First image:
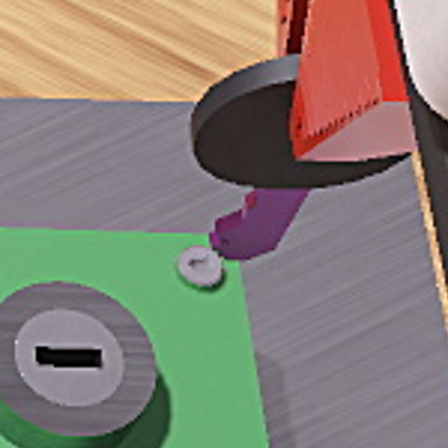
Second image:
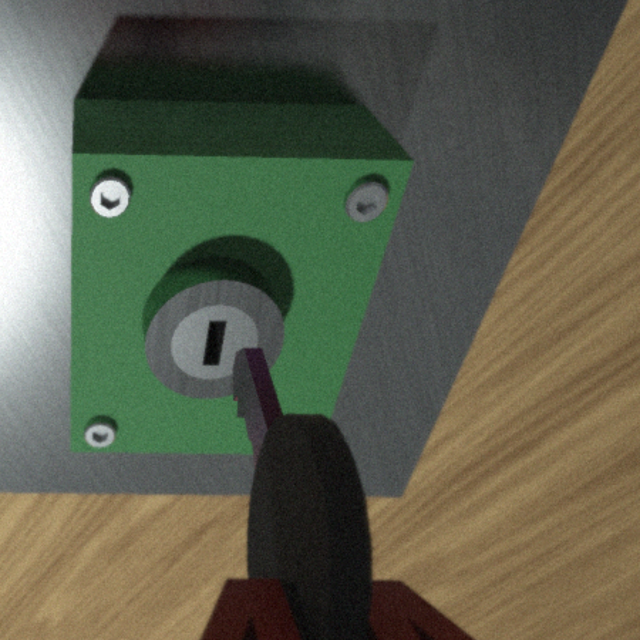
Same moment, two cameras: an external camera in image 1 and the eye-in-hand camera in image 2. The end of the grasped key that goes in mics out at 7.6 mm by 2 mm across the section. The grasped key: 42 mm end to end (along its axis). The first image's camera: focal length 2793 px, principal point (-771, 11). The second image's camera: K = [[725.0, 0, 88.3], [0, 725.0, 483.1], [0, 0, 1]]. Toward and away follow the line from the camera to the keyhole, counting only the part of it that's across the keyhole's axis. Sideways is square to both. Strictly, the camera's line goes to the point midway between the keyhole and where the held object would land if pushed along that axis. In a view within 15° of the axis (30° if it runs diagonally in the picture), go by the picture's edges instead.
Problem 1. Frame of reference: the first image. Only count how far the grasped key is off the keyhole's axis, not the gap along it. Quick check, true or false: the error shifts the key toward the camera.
False

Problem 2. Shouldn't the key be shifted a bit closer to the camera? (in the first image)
Yes

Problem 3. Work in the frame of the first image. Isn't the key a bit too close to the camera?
No

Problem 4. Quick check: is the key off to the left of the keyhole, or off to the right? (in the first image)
It's off to the right.

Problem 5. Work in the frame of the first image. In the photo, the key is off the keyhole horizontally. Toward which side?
The right side
